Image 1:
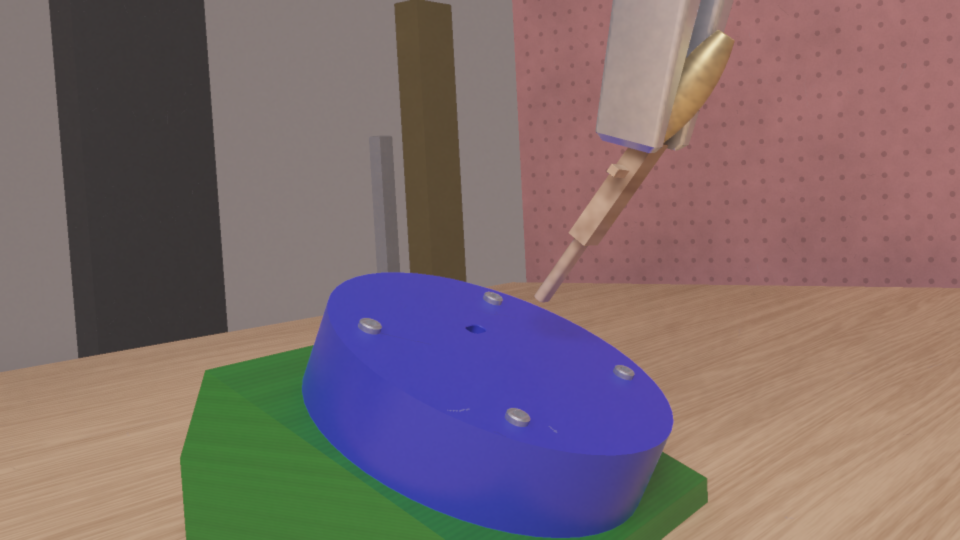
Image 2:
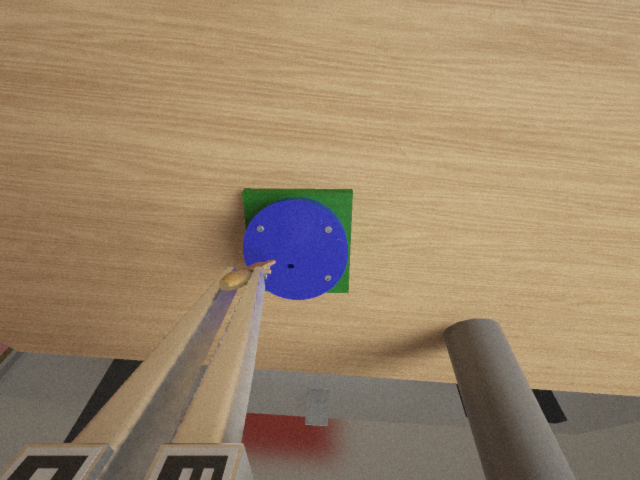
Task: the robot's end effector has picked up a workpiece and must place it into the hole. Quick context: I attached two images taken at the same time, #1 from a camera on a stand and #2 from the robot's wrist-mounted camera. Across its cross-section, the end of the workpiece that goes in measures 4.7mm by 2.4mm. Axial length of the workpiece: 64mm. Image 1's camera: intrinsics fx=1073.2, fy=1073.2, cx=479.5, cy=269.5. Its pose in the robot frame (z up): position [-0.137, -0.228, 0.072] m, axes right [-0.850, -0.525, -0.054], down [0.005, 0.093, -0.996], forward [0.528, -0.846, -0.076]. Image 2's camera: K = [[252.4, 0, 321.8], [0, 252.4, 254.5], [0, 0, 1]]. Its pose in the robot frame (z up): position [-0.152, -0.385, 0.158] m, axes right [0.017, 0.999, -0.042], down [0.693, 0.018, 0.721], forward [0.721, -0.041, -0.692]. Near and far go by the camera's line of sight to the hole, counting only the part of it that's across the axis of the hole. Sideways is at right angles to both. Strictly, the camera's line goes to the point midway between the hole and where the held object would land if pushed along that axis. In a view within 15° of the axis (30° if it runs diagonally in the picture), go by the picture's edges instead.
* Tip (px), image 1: (541, 298)
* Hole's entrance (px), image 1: (475, 328)
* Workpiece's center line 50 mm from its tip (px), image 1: (681, 99)
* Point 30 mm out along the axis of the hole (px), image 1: (525, 196)
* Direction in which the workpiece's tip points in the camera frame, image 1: [-0.52, 0.78, 0.34]
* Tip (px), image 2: (272, 261)
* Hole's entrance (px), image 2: (290, 266)
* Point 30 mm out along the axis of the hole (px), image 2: (281, 285)
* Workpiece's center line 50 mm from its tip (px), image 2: (239, 278)
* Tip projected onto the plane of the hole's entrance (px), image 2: (275, 256)
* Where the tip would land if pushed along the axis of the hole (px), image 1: (526, 337)
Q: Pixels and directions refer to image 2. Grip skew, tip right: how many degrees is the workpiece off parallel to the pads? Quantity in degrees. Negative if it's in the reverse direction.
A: 6
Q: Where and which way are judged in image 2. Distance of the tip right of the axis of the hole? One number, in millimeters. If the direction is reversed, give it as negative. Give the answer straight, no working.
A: -12.2
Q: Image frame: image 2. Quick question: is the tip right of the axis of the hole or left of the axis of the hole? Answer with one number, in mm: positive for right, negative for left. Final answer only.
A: -12.2
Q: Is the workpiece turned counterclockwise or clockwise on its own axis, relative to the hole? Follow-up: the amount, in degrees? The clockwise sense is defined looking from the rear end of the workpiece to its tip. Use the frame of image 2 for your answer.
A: 0°
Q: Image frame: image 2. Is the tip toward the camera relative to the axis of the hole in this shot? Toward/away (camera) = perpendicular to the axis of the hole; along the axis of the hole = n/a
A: Yes
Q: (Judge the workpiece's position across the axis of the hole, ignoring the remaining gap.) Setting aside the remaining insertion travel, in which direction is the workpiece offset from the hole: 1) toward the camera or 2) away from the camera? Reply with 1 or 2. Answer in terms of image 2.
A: 1
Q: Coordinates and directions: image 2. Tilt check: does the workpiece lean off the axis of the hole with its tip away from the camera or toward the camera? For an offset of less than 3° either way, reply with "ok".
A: Away
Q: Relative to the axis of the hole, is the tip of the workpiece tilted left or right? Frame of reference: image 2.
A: Right
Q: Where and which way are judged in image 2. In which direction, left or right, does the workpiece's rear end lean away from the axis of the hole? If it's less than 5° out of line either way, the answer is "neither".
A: Left
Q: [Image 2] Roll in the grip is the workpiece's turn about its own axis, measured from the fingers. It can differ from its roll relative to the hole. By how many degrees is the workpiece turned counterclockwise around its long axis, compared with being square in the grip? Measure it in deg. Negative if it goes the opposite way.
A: -1
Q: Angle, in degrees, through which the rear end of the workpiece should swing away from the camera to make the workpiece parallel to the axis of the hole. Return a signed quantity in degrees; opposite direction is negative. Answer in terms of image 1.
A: 2
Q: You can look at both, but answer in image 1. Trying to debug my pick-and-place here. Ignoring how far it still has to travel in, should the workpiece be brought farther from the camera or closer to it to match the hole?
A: Closer
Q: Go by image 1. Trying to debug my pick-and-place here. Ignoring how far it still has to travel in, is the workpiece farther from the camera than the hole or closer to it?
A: Farther
